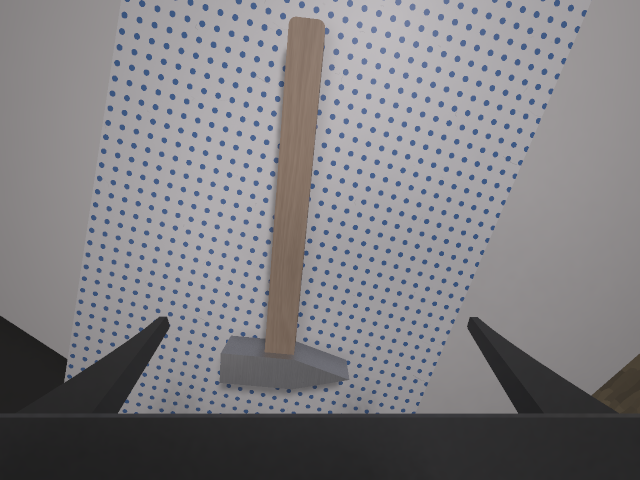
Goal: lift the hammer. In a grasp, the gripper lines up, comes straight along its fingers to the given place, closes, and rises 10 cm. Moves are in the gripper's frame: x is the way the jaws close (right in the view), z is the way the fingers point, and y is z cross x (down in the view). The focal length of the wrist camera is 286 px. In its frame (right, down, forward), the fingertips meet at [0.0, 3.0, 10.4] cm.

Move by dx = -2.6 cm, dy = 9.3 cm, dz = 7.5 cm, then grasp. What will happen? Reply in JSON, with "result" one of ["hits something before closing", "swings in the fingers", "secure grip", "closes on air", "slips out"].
{"result": "secure grip"}

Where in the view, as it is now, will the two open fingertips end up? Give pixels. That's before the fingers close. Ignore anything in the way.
[210, 347] and [357, 348]

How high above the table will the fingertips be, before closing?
1.2 cm
